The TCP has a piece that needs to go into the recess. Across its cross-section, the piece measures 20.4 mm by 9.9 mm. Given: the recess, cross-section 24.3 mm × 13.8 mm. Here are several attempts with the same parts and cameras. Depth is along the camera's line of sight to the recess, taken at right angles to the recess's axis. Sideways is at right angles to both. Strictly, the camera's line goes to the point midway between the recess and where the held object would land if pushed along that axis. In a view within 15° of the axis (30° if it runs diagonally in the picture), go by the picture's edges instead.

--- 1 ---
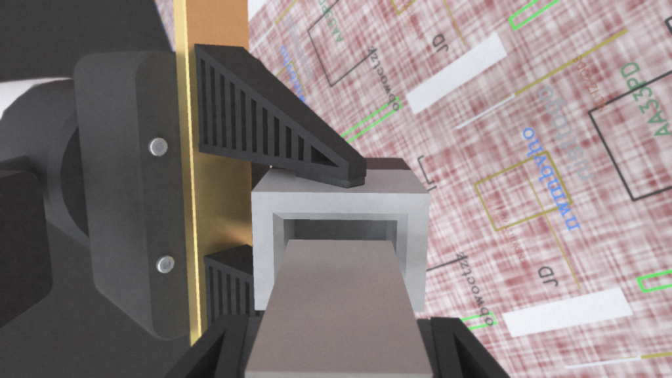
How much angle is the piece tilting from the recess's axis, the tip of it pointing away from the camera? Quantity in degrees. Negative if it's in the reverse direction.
0
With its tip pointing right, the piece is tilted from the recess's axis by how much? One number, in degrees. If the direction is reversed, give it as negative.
0
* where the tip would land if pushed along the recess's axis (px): (340, 253)
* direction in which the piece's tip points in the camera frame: [0.01, -0.22, 0.98]
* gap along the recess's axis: 0.0056 m

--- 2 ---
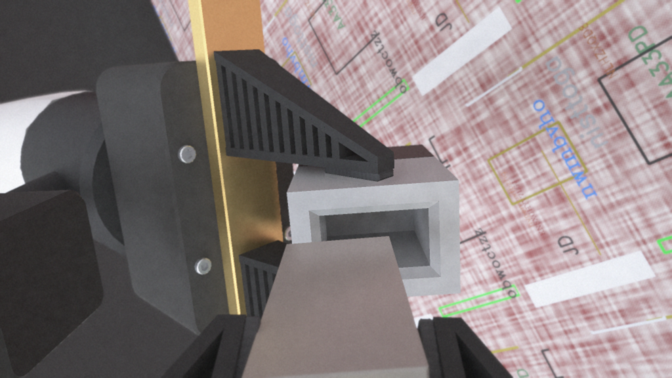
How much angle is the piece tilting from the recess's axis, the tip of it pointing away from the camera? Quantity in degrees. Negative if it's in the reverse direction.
2
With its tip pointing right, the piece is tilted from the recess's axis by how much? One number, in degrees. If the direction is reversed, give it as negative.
0
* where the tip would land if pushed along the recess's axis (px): (339, 244)
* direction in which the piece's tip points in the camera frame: [0.01, -0.22, 0.98]
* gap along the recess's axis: 0.0102 m

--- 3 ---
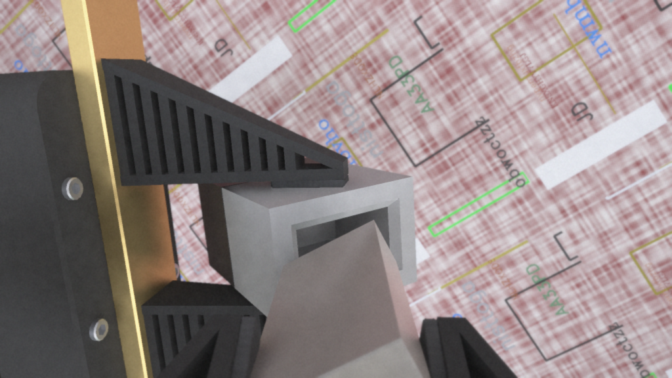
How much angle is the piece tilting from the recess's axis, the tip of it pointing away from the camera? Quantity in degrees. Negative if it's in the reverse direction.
28
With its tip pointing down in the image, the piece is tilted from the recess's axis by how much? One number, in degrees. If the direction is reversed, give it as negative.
-18
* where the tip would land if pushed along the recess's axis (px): (322, 253)
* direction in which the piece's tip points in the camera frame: [0.01, -0.22, 0.98]
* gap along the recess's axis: 0.0070 m

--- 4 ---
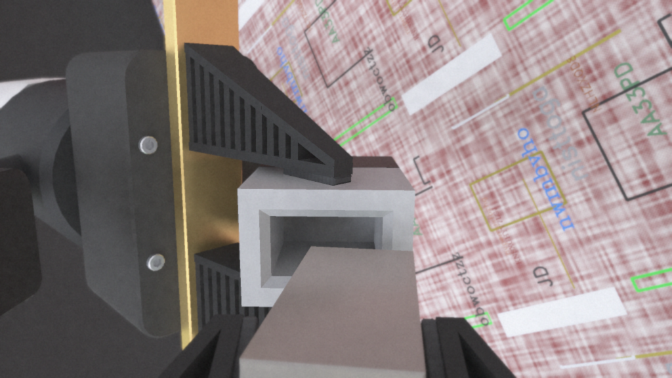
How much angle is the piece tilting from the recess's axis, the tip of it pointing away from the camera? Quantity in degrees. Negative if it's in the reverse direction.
3
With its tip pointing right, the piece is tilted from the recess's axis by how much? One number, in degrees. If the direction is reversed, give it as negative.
7
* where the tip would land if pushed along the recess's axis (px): (359, 260)
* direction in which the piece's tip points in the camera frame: [0.13, -0.16, 0.98]
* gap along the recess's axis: 0.0067 m
